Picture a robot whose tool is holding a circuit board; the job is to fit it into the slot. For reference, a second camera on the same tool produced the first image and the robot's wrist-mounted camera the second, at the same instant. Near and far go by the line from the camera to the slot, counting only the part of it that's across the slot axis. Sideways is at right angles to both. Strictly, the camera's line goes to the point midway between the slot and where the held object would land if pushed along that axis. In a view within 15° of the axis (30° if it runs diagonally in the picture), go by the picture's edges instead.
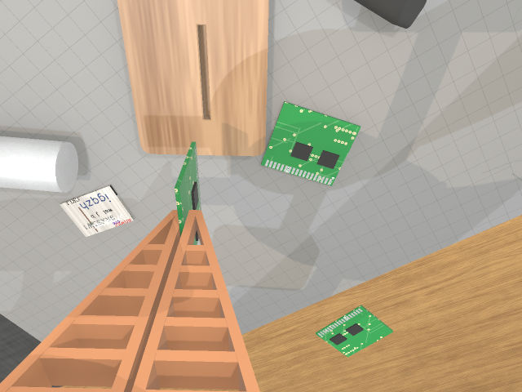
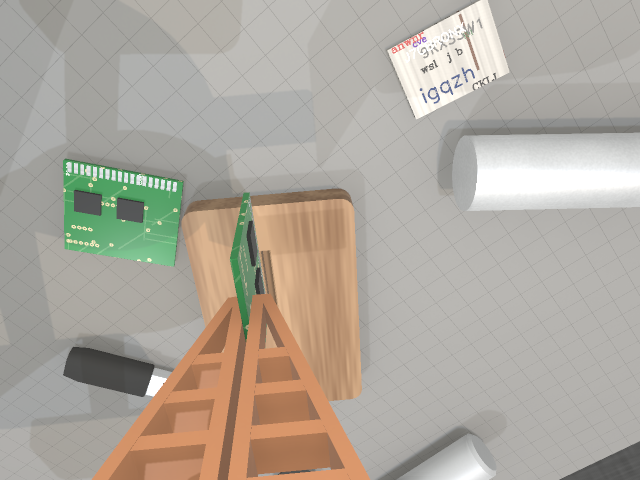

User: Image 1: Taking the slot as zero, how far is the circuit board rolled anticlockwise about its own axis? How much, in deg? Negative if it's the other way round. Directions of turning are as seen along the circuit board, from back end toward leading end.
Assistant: 0
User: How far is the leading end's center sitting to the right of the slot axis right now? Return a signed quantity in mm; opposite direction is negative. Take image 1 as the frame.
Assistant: 12.3
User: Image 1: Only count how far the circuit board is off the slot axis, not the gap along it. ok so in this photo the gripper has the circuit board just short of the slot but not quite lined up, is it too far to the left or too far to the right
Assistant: too far to the right
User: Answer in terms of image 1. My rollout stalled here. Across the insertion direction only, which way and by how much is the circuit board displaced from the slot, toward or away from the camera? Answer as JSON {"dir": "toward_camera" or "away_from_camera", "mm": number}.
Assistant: {"dir": "away_from_camera", "mm": 34.2}
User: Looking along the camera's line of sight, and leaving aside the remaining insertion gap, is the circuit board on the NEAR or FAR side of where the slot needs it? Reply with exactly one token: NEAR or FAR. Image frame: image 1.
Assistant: FAR
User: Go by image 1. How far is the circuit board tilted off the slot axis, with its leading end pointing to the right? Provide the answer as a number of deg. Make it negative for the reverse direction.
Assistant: 0
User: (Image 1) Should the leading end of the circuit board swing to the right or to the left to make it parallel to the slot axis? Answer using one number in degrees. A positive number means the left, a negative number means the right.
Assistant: 0
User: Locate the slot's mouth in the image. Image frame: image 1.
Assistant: (204, 75)
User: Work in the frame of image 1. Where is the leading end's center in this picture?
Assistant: (197, 184)
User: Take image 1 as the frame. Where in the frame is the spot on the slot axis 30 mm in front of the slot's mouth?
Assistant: (193, 99)
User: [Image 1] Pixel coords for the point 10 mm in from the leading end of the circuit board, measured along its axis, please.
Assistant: (193, 197)
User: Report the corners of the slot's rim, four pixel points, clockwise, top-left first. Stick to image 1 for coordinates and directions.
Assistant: (197, 25), (204, 25), (210, 119), (203, 119)
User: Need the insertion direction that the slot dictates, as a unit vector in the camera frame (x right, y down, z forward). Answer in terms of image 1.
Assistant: [0.02, -0.54, 0.84]
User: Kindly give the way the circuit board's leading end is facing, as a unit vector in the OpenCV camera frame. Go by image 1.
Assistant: [0.02, -0.54, 0.84]
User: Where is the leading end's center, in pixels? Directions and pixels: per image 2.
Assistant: (256, 254)
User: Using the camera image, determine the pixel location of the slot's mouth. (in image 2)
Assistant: (271, 297)
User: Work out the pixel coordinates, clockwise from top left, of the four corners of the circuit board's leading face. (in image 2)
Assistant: (243, 192), (249, 192), (268, 307), (262, 308)
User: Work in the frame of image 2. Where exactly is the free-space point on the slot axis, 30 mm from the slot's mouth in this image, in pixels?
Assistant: (268, 352)
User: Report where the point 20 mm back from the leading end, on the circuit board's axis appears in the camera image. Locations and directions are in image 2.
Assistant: (251, 294)
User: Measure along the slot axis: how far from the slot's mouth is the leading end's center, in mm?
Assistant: 29.3 mm
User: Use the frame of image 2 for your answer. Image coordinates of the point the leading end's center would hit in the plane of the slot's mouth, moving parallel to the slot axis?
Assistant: (261, 209)
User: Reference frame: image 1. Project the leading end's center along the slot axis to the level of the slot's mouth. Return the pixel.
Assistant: (206, 152)
